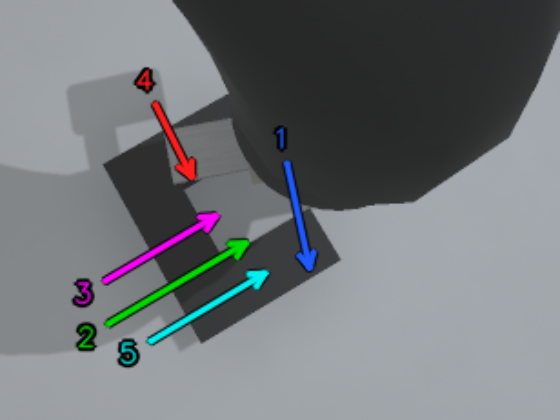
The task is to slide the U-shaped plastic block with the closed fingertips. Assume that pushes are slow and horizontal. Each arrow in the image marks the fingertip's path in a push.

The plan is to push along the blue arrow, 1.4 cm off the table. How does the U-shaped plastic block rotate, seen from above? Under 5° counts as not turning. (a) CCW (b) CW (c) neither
b
